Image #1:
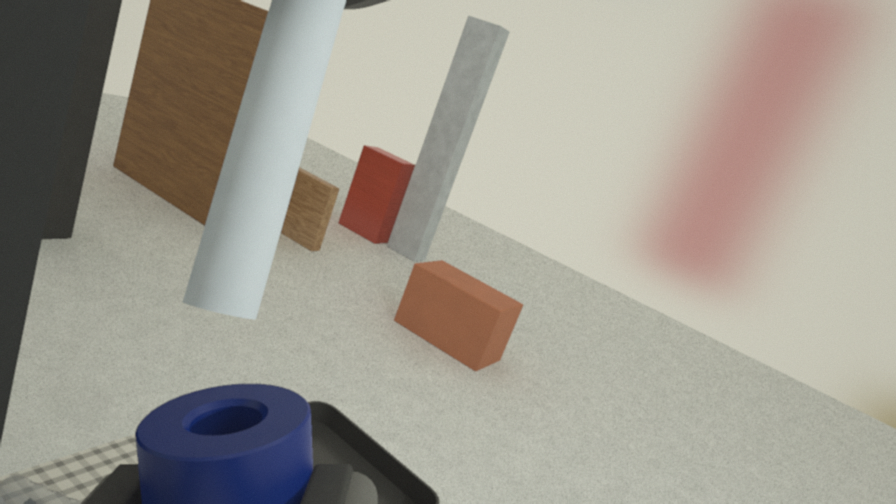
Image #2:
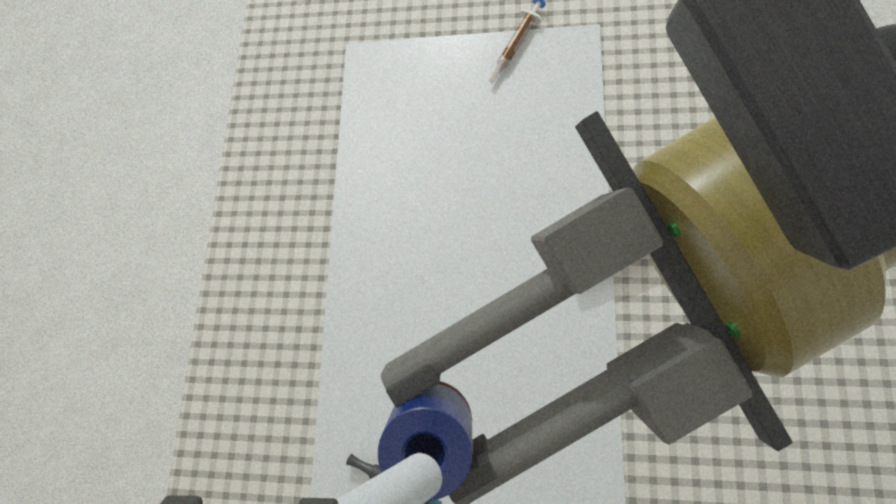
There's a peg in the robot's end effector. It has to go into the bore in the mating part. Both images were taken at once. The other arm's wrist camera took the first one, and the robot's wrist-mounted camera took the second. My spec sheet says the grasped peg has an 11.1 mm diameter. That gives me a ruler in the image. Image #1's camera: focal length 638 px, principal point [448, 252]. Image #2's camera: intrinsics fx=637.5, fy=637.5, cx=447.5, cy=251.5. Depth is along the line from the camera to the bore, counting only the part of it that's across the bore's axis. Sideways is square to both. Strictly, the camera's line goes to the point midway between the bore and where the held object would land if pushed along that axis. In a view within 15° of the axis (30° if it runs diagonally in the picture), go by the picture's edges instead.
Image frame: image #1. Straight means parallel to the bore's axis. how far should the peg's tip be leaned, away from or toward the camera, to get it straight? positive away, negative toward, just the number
+12°

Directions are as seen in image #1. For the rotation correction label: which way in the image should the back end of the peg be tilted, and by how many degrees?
Left, 19°

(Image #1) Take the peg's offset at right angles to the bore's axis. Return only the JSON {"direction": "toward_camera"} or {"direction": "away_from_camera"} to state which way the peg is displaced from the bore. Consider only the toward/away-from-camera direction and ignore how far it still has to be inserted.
{"direction": "toward_camera"}

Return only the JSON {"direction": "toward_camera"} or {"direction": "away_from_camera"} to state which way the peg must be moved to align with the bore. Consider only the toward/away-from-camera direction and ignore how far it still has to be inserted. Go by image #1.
{"direction": "away_from_camera"}

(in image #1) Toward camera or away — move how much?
1 mm away from the camera.
